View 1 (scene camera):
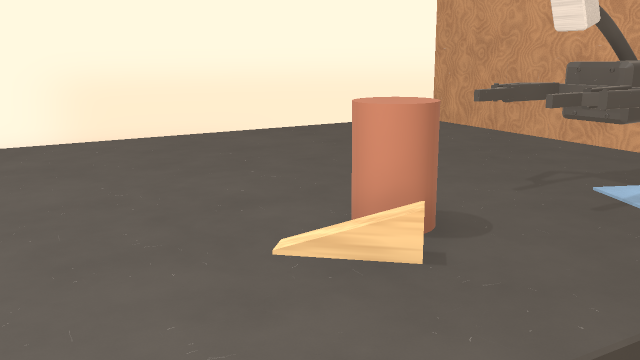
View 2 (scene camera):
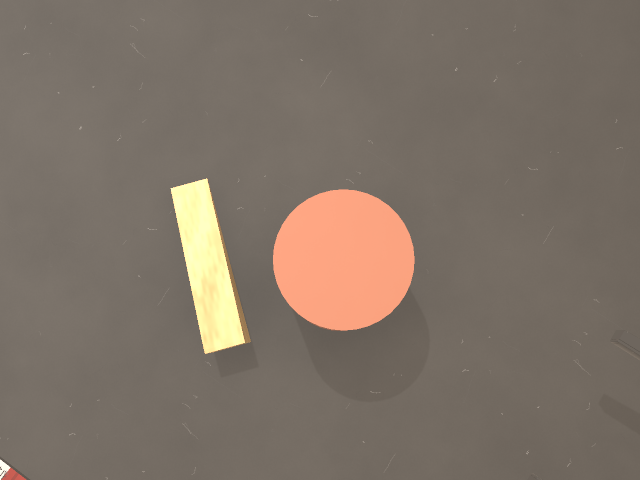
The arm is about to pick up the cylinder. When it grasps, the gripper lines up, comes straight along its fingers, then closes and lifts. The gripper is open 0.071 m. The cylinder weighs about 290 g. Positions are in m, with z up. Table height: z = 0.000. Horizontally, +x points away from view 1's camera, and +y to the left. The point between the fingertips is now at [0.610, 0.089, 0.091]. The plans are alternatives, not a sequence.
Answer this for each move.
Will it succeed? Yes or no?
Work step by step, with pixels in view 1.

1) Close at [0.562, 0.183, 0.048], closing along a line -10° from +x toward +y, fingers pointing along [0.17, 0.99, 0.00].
Open fingertips: [407, 168] and [409, 151]
Their height above the table: 0.048 m
Way in: a finger hits the cylinder at [430, 176].
Answer: No

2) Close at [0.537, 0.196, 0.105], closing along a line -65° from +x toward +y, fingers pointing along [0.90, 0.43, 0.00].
Open fingertips: [355, 90] and [438, 86]
Their height above the table: 0.105 m
Way in: clear.
Between the pads: nothing. They close 0.004 m to the side of it.
Answer: No

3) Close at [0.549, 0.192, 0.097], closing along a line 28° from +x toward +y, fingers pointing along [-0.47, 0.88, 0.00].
Open fingertips: [375, 96] and [432, 102]
Their height above the table: 0.097 m
Way in: clear.
The fingers overlap it by 0.027 m from their tips.
Width at the pads: 0.063 m
Once gripped, the pads press on it about 10° from head-on.
Weight: about 290 g
Center of mass: [394, 163]
The pads can hold that.
Answer: Yes

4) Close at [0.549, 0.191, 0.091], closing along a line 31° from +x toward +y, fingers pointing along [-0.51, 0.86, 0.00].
Open fingertips: [374, 102] and [434, 110]
Their height above the table: 0.091 m
Way in: clear.
The fingers overlap it by 0.026 m from their tips.
Width at the pads: 0.063 m
Once gripped, the pads press on it about 10° from head-on.
Weight: about 290 g
Center of mass: [394, 163]
The pads can hold that.
Answer: Yes

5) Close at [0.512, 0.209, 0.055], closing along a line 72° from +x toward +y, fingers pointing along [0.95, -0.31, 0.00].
Open fingertips: [335, 160] and [435, 166]
Their height above the table: 0.055 m
Way in: clear.
Between the pads: nothing. They close 0.004 m short of it.
Answer: No

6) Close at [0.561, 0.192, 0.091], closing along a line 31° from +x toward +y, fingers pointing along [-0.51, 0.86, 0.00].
Open fingertips: [371, 102] and [430, 108]
Their height above the table: 0.091 m
Way in: a finger hits the cylinder at [439, 101].
Answer: No
